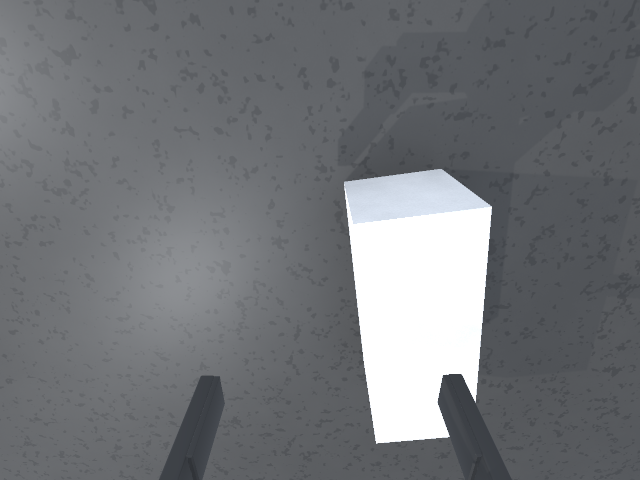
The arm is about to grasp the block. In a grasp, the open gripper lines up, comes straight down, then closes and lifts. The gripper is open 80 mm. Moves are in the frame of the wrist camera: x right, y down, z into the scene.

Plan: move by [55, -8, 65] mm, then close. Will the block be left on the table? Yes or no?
No

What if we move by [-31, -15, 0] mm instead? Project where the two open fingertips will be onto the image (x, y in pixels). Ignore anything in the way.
[138, 349] and [355, 348]

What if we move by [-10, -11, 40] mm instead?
[226, 330] and [390, 329]

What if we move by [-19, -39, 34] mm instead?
[202, 274] and [372, 272]

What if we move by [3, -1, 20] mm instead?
[242, 366] and [429, 365]

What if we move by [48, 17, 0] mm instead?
[352, 436] and [569, 435]

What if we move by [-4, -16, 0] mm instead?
[212, 347] and [428, 345]
